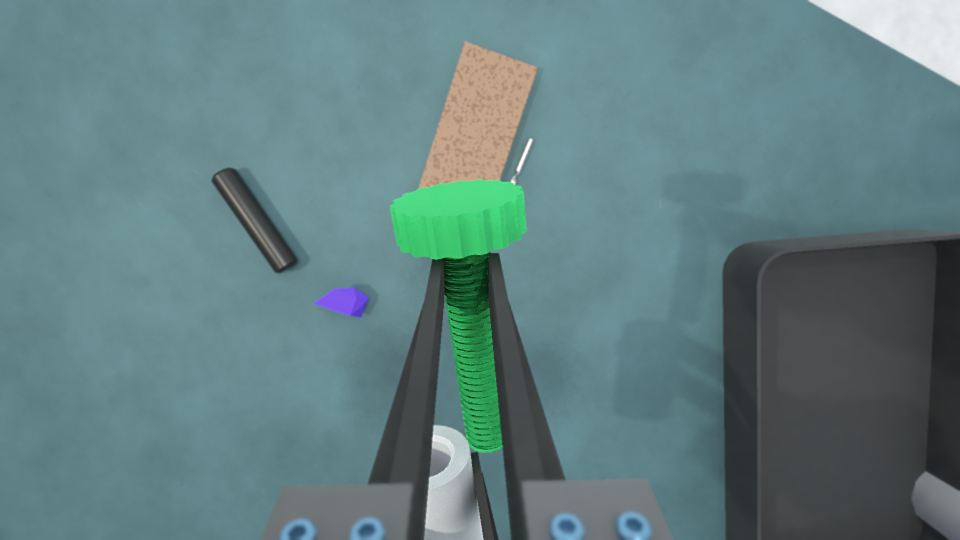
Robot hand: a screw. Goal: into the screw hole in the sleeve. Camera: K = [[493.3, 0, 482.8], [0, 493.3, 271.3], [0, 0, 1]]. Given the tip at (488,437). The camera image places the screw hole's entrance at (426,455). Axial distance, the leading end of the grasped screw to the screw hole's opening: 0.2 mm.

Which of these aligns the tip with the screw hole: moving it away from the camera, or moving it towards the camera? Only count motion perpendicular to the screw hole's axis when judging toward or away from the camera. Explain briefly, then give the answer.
Tip at (488,437), screw hole at (426,455)
Gap along the axis ≈ 0.2 mm
Pushed straight in, it lands at (488,438)
Its miss has a component of 4.7 px away from the camera
Scale that way ≈ 2.0 px/mm
Offset = 4.7 / 2.0 = 2.4 mm
Answer: Towards

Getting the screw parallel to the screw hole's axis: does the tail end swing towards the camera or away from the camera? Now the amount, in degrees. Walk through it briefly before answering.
If it were straight, the screw would be seen about 48° from end-on
It's seen about 48° from end-on
Its tail end leans 48 - 48 = 0°
Answer: 0 degrees
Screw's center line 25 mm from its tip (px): (480,380)
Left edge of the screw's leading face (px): (468,441)
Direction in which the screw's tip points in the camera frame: [0.11, 0.91, 0.40]
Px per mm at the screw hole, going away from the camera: 2.1
